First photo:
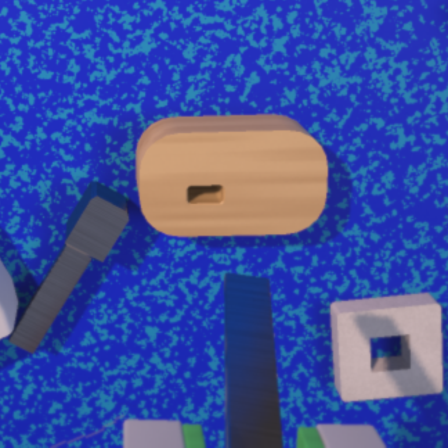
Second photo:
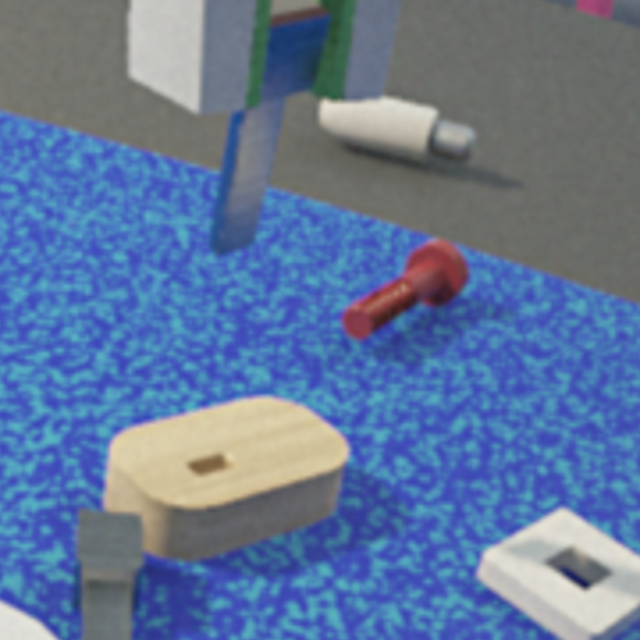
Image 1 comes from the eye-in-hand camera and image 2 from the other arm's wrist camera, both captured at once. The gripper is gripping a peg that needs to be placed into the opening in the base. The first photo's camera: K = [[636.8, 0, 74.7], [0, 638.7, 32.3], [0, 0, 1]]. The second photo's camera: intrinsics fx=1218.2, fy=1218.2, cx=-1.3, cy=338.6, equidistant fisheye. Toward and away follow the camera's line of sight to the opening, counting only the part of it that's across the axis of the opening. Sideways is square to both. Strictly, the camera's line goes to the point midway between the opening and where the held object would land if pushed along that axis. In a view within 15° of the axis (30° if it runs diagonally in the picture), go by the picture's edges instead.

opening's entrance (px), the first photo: [205, 195]
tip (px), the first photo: [246, 282]
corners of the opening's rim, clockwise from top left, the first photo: [187, 186], [223, 185], [223, 203], [187, 204]
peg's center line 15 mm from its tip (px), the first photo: [250, 367]
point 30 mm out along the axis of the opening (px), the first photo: [235, 270]
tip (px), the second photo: [231, 244]
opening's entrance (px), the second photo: [211, 463]
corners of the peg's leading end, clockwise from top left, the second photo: [205, 243], [245, 231], [256, 245], [216, 257]
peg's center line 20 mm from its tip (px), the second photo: [251, 142]
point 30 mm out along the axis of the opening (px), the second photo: [236, 300]
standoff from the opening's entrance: 38.2 mm
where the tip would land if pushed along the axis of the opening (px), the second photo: [200, 454]
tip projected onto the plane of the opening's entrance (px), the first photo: [205, 182]
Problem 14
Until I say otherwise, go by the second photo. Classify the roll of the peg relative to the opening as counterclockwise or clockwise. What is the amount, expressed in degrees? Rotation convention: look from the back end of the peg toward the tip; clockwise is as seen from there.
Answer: clockwise, 2°
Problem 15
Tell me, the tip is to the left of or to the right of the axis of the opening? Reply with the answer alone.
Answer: left
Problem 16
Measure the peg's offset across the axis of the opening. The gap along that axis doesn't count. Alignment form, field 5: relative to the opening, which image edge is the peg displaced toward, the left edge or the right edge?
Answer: Left edge
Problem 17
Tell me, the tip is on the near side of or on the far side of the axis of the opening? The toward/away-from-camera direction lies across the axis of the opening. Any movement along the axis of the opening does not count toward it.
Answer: far side
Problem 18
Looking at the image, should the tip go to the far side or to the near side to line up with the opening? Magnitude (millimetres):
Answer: near side, 2.3 mm
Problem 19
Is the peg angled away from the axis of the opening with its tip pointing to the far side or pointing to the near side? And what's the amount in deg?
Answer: far side, 20°
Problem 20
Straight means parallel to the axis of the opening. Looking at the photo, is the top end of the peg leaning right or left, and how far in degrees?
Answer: Right, 3°
